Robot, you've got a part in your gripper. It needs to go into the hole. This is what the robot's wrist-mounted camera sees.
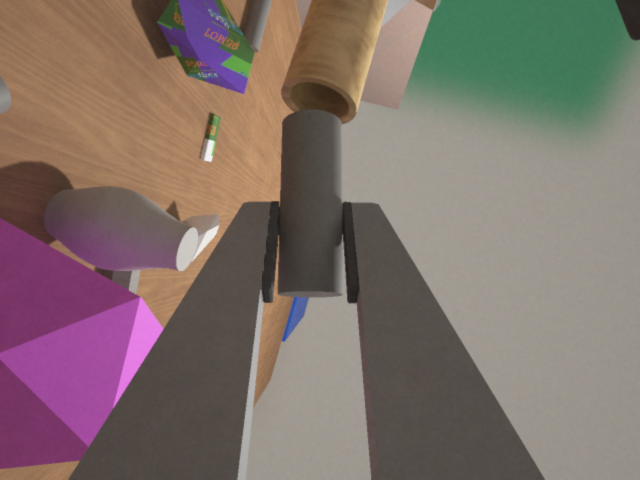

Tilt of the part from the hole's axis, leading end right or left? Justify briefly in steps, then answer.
Leading end at [311, 125]
30 mm back along its center line: [310, 234]
If it were straight, that would be at [279, 229]
The difference has a component of 31.3 px right
At about 4.01 px/mm, that's 31.3 / 4.01 = 7.8 mm
Its rear end leans asin(7.8 / 30) = 15° that way, so its leading end points left
Final answer: Left
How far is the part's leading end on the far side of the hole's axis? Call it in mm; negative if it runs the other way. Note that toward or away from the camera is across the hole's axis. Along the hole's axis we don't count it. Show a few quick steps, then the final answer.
Leading end at [311, 125], hole at [318, 103]
Gap along the axis ≈ 8.1 mm
Pushed straight in, it lands at [319, 99]
Its miss has a component of 3.9 px to the near side
Scale that way ≈ 2.01 px/mm
Offset = 3.9 / 2.01 = 1.9 mm
Final answer: -1.9
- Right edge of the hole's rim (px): [347, 112]
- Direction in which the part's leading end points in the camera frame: [0.01, -0.97, 0.23]
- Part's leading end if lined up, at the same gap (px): [310, 128]
